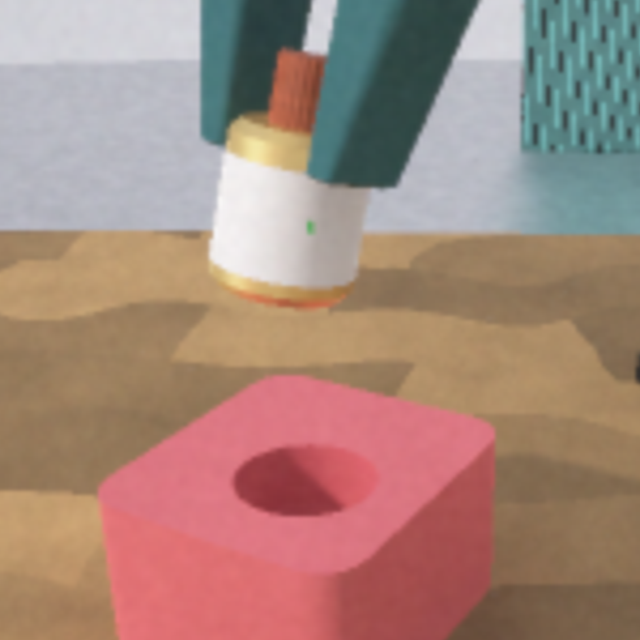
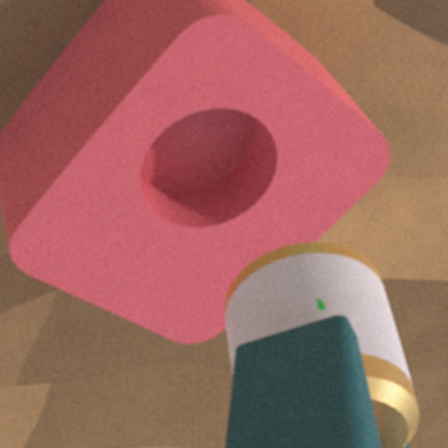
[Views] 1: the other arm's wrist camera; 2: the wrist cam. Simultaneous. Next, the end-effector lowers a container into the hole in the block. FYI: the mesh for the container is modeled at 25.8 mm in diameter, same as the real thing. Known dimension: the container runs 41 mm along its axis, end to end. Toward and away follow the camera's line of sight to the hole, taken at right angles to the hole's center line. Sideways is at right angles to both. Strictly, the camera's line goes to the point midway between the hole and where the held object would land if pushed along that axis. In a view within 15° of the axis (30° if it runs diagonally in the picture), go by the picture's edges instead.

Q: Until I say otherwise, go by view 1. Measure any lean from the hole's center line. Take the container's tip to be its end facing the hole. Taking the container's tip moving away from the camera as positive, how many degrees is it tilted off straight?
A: -5°
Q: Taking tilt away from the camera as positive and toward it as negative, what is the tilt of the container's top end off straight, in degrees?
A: +5°
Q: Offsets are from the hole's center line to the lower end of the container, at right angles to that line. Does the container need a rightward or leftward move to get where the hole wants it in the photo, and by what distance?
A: Rightward, 3.3 mm
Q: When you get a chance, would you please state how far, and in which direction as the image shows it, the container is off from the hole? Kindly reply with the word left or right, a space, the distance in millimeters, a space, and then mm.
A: left 3.3 mm
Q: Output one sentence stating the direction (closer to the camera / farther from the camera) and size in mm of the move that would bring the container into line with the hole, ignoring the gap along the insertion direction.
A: Move it 2.4 mm farther from the camera.
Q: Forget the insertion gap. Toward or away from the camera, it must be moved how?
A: Away from the camera
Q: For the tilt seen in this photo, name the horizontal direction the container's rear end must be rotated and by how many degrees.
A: Left, 11°
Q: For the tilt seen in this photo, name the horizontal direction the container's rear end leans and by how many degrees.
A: Right, 11°
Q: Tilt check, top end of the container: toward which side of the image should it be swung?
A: Left
